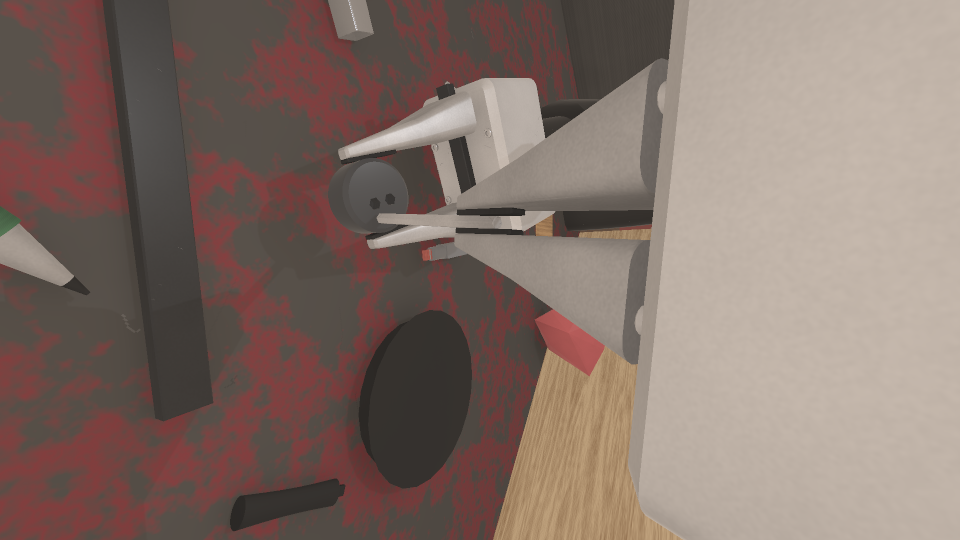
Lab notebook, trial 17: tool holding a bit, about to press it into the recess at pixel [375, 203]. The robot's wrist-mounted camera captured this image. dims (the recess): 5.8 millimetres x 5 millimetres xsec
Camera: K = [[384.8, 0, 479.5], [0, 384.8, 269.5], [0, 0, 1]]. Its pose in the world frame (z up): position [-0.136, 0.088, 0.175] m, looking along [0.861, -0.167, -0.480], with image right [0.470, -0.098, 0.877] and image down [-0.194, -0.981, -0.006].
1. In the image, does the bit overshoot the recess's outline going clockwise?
Yes.
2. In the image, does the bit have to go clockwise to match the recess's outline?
No.
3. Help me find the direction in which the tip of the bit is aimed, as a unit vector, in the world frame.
[0.27, 0.07, -0.96]
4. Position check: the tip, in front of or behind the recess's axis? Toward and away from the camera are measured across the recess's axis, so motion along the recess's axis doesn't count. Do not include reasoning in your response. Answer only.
Behind
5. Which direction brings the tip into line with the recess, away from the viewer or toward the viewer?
Toward
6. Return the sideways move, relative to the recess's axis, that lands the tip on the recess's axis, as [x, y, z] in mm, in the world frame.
[-1.1, 6.7, -0.3]
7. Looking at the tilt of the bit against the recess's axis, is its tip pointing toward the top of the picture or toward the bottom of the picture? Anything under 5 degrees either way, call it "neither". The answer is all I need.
neither
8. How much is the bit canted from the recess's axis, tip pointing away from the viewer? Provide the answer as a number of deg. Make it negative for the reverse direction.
-1
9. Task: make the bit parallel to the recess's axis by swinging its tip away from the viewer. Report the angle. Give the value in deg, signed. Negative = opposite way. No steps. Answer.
1
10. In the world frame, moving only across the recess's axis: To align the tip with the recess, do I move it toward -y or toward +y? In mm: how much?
7 mm +y
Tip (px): (381, 218)
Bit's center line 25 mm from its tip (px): (414, 219)
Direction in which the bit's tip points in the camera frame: [-0.72, -0.11, 0.68]
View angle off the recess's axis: 30 degrees
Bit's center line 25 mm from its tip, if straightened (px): (413, 215)
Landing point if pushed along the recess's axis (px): (379, 218)
